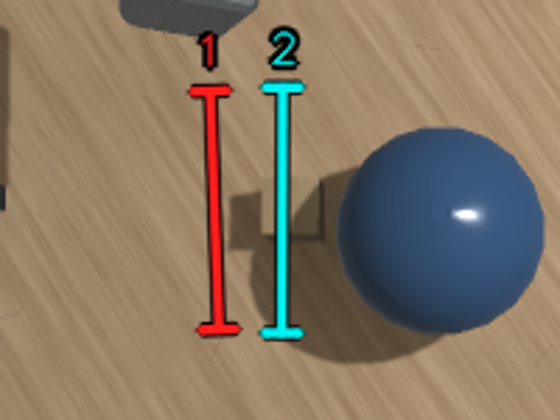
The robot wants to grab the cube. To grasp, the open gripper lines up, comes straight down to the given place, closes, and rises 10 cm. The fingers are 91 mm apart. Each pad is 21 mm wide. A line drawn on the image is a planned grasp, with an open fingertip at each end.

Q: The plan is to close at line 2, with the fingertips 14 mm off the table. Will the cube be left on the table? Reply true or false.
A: false
